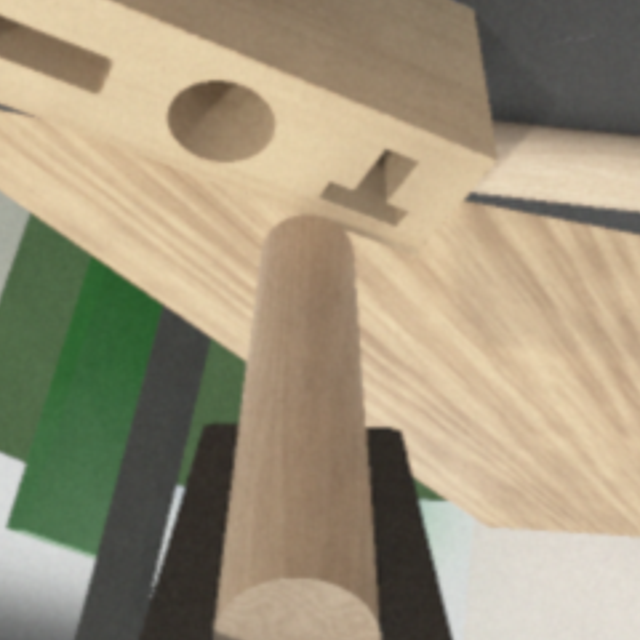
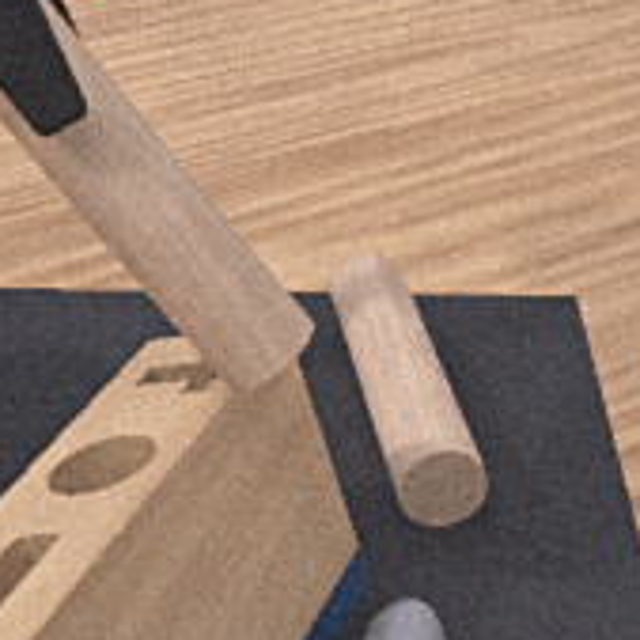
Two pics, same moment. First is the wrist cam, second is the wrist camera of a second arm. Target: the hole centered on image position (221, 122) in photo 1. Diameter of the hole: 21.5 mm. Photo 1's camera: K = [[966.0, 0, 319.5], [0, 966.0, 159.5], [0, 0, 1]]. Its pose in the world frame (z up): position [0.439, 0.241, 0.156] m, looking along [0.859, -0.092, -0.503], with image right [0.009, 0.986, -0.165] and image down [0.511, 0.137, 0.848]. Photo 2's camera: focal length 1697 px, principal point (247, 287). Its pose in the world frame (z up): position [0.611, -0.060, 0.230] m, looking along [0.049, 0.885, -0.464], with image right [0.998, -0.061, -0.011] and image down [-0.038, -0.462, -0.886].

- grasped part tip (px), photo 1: (307, 256)
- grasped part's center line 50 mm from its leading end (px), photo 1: (303, 395)
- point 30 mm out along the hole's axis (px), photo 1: (204, 235)
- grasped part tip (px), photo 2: (271, 355)
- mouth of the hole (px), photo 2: (101, 464)
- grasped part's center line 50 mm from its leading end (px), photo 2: (104, 157)
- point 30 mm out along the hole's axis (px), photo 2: (46, 319)
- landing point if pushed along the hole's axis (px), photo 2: (277, 373)
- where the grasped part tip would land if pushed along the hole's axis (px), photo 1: (308, 244)
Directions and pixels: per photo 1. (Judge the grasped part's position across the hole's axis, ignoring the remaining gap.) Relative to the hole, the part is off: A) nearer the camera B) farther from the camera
B
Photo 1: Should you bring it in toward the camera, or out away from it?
In toward the camera
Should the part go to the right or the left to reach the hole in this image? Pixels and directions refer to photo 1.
The left
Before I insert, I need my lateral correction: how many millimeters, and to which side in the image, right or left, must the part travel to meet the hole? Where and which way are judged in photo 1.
20 mm, left
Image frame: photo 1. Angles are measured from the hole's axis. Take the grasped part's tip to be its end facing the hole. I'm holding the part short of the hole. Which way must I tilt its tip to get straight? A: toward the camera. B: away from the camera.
A
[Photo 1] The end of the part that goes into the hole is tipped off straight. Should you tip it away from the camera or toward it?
toward
